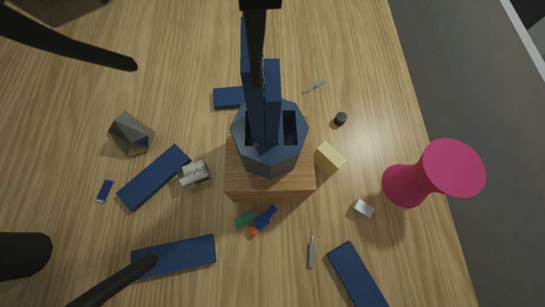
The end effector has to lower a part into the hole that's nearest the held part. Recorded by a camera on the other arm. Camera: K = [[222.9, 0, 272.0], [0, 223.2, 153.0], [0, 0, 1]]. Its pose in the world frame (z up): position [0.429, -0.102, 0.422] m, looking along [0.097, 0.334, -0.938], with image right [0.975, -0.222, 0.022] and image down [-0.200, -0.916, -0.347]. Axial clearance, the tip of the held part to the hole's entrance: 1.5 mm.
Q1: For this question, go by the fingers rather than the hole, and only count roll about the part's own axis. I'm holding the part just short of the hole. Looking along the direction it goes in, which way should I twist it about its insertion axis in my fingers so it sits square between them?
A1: Counterclockwise

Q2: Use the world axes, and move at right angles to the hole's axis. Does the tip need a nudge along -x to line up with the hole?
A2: yes

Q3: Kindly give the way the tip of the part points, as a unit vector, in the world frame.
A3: [0.01, 0.06, -1.00]

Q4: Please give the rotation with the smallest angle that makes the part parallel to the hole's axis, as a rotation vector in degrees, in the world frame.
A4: [-3, 1, 0]

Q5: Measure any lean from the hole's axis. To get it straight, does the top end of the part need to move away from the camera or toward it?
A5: Away

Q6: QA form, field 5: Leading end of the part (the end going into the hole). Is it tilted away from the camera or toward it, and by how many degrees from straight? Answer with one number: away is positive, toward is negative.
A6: 3°
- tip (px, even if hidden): (258,125)
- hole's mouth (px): (251,128)
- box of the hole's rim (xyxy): [244, 110, 258, 146]
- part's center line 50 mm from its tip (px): (256,106)
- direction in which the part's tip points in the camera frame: [-0.02, 0.29, 0.96]
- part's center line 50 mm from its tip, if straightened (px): (256,103)
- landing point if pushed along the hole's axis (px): (258,126)
